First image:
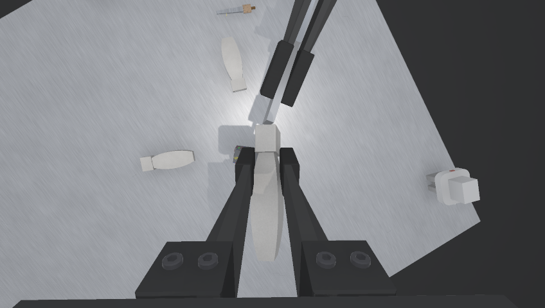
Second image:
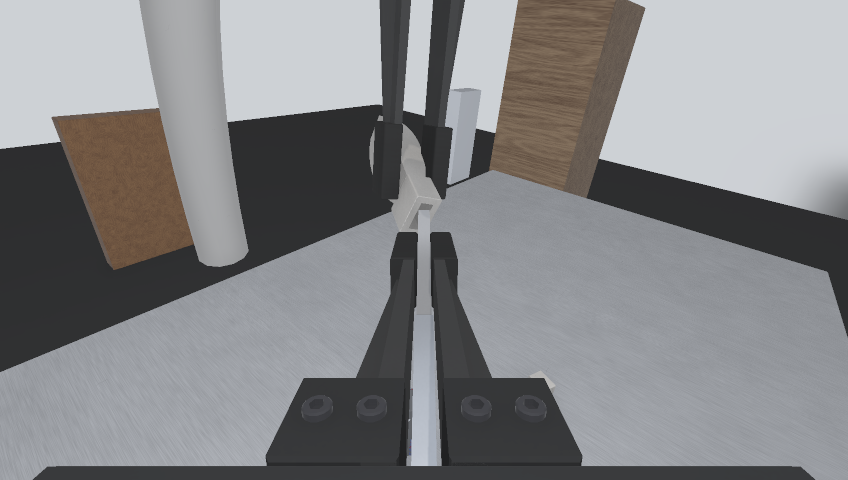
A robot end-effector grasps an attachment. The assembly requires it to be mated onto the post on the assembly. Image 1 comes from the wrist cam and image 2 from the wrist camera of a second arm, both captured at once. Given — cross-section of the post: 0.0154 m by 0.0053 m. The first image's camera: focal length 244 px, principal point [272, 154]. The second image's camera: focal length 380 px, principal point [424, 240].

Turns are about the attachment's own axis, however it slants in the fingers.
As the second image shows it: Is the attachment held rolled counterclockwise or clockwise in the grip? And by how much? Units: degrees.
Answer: clockwise, 11°

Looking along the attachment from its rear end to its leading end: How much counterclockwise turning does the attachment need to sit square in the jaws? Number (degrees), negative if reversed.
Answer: -11

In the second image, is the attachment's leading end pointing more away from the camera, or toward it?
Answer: toward

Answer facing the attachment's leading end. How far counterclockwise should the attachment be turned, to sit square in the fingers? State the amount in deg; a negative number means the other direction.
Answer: 11
